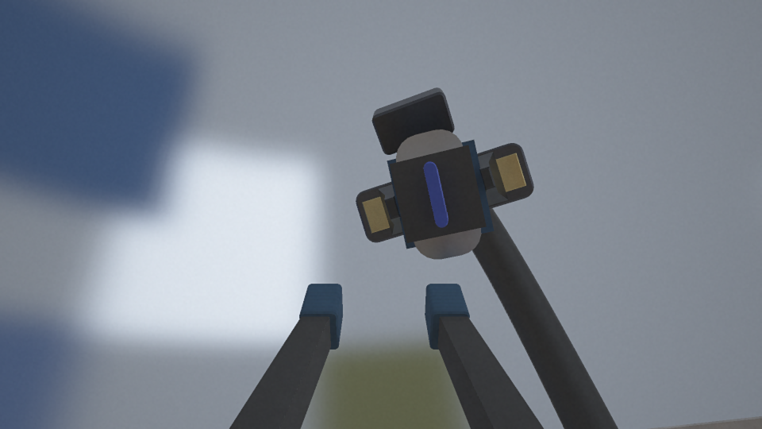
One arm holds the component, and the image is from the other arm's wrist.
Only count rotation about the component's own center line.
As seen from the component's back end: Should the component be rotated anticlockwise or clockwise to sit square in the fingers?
clockwise
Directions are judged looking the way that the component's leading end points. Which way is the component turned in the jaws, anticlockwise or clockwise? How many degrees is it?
anticlockwise, 5°
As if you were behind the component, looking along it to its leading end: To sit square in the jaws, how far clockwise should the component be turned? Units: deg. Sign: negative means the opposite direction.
5
